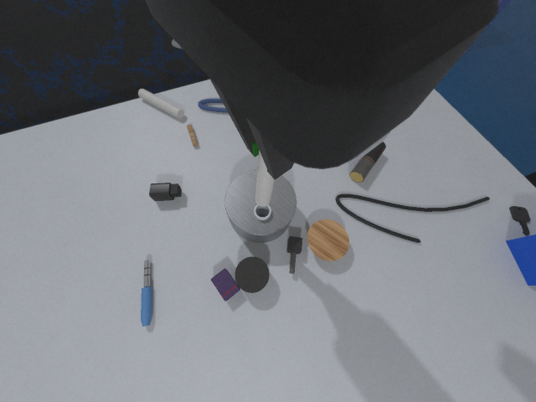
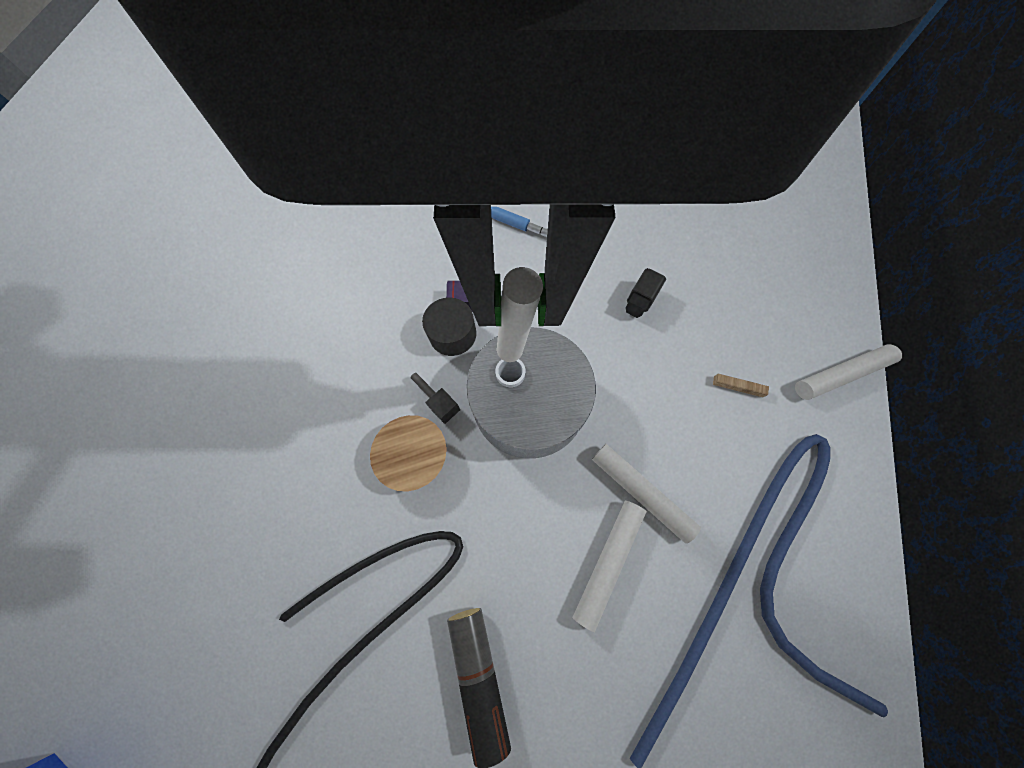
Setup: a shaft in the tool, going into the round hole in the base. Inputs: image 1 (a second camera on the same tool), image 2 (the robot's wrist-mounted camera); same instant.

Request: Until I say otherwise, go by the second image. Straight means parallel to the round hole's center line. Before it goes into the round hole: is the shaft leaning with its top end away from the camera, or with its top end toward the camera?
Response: toward
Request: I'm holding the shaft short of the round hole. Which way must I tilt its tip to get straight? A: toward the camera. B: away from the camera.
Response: A
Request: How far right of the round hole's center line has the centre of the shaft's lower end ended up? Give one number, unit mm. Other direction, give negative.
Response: 0.1
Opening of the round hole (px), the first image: (262, 210)
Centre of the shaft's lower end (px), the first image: (262, 199)
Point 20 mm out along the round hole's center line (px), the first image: (263, 203)
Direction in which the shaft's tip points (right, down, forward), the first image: [-0.09, 0.51, 0.86]
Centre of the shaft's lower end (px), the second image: (509, 349)
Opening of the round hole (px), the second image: (510, 370)
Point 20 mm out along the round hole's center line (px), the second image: (510, 358)
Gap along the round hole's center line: 30.9 mm
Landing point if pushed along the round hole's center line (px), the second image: (510, 369)
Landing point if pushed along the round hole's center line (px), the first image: (261, 211)
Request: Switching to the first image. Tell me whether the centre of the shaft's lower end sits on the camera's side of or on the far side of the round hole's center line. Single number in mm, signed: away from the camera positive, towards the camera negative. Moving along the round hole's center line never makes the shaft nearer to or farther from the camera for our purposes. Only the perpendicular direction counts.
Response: -0.5
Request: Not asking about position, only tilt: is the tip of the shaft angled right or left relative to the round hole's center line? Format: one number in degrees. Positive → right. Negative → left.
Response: -2
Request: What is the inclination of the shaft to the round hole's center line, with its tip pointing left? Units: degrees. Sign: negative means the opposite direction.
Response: 2
